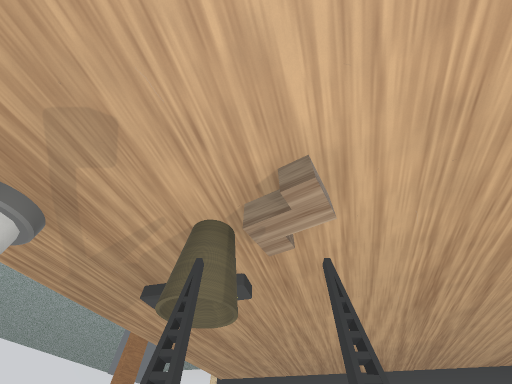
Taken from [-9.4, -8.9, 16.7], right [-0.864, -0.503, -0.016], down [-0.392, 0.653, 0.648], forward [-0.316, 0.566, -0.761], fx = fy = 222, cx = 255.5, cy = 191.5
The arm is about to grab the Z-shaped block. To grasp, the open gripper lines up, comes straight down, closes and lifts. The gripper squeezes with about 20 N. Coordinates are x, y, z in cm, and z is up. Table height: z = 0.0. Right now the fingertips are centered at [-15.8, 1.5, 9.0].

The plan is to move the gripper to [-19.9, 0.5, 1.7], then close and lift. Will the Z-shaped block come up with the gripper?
Yes.

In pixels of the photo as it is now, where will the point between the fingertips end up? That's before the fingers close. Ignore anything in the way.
[306, 197]

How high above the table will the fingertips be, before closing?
1.7 cm

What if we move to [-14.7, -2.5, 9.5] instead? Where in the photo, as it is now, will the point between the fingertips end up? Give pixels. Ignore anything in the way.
[287, 224]

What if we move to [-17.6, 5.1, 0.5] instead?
[258, 210]

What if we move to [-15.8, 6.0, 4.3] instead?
[236, 238]

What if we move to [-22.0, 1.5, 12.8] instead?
[356, 351]
